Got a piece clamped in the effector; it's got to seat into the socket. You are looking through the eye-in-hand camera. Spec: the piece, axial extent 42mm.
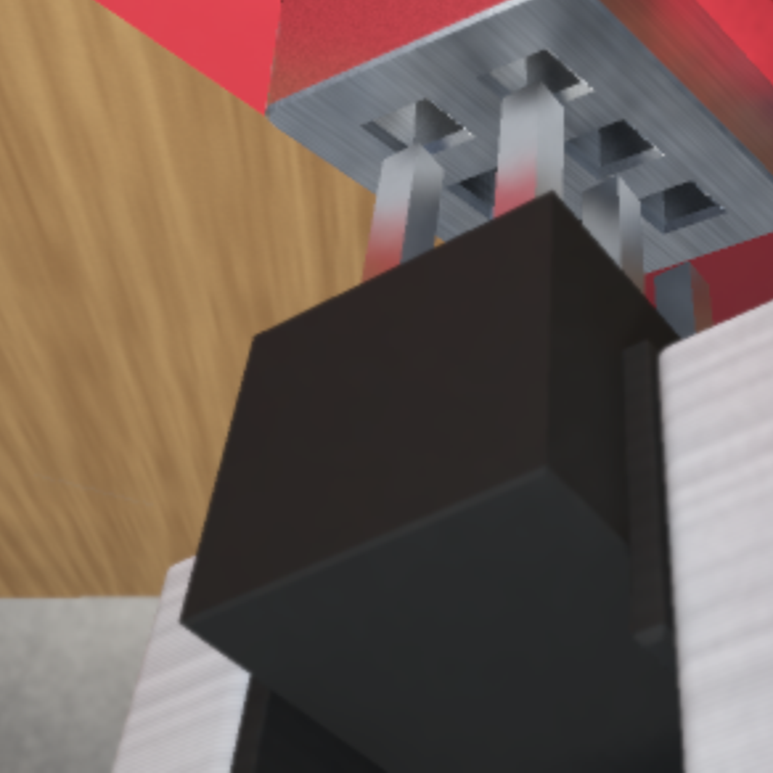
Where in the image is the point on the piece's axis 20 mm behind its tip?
[548, 411]

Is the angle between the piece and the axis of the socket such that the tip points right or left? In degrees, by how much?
right, 2°

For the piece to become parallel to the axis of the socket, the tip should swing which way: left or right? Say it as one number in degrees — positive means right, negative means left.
-2

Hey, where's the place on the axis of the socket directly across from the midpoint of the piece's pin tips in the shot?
[555, 227]

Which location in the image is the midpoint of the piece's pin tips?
[552, 224]

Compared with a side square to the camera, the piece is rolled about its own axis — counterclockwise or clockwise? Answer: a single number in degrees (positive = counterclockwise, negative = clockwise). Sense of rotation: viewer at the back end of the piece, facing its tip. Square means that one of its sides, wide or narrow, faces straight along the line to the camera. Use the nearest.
+34

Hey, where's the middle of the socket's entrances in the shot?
[554, 171]

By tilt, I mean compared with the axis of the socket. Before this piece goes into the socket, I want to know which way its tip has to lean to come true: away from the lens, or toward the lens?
Toward the lens

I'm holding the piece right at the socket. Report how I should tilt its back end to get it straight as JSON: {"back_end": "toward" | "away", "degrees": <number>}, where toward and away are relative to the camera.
{"back_end": "away", "degrees": 17}

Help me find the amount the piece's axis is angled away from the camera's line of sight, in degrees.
43°

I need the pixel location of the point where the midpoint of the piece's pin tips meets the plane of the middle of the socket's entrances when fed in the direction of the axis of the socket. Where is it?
[551, 168]
